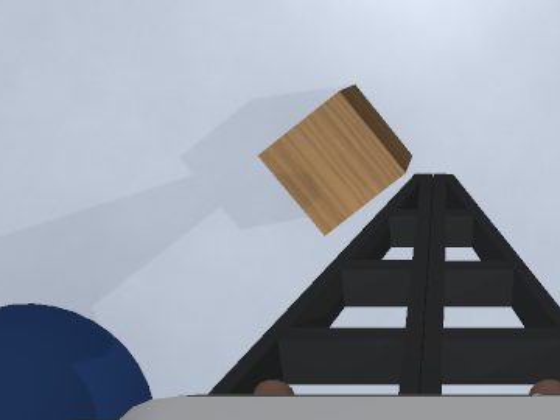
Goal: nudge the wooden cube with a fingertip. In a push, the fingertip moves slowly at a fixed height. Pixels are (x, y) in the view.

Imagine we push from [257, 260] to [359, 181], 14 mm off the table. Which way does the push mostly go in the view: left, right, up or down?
right

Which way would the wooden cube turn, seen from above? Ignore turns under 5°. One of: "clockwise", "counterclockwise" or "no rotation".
counterclockwise
